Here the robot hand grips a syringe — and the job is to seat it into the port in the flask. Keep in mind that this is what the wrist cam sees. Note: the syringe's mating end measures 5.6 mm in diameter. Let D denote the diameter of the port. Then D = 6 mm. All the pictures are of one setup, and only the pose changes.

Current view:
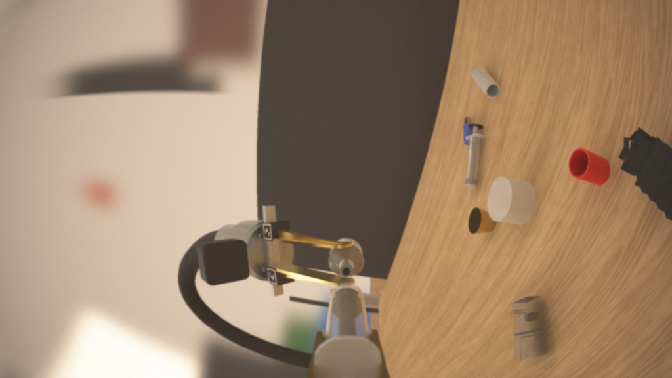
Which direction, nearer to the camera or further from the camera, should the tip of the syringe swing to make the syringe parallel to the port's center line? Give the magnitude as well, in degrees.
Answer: 0°
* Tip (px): (346, 285)
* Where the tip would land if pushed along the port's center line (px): (346, 271)

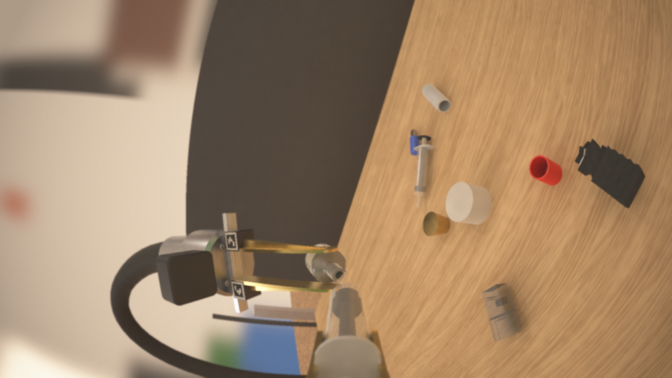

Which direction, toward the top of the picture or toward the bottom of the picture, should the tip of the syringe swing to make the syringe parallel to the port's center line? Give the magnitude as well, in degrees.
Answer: 3° down
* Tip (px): (346, 285)
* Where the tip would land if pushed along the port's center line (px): (335, 276)

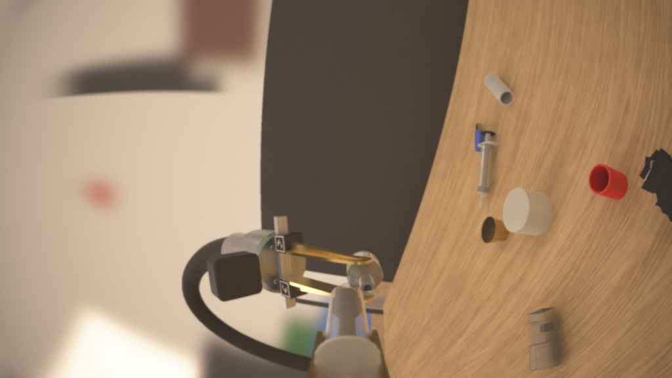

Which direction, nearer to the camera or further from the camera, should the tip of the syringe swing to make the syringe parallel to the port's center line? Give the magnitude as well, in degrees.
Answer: 0°
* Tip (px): (346, 285)
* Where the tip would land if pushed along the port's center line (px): (346, 275)

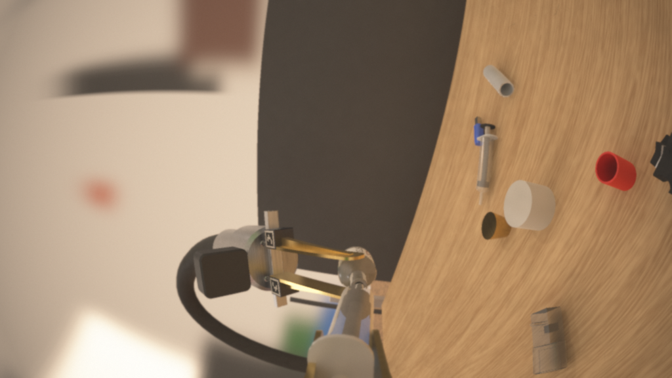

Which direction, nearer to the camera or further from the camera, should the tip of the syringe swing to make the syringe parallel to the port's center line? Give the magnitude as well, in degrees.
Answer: 1° nearer
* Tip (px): (359, 286)
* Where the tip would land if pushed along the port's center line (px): (358, 281)

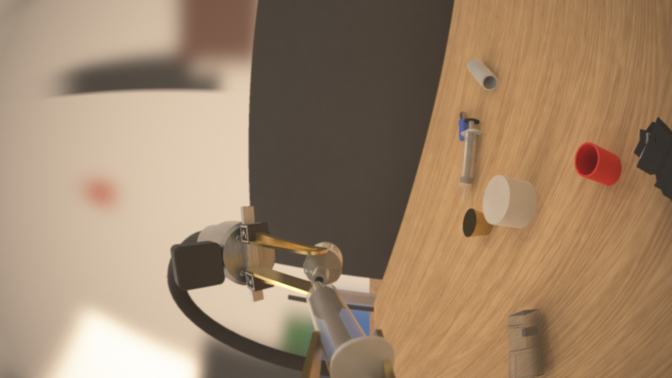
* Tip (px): (317, 284)
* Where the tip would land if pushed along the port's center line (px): (319, 279)

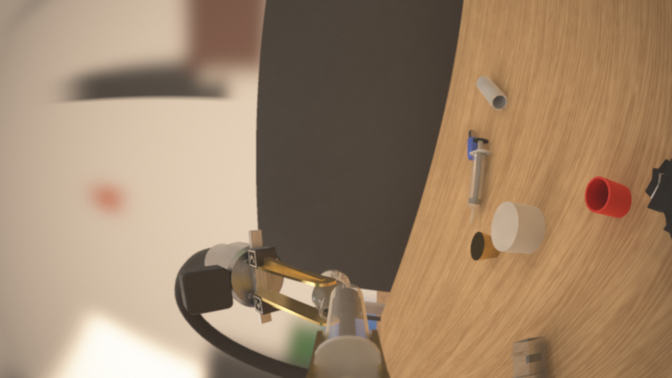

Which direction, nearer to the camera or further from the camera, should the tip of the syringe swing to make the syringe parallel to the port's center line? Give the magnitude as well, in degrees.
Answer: 1° further
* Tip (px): (346, 285)
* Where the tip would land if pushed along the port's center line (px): (346, 283)

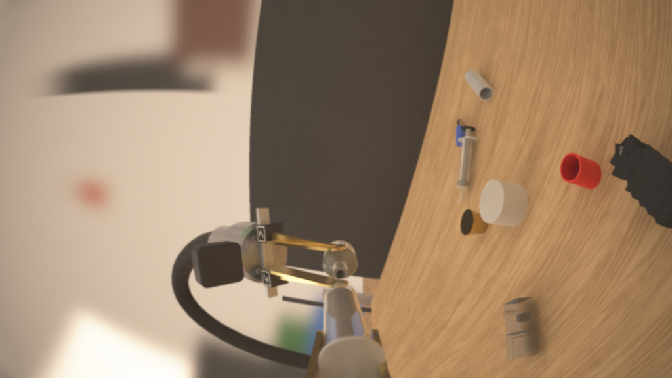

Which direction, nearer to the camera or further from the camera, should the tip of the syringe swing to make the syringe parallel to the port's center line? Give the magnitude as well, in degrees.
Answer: 0°
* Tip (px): (338, 285)
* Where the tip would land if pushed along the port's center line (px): (338, 270)
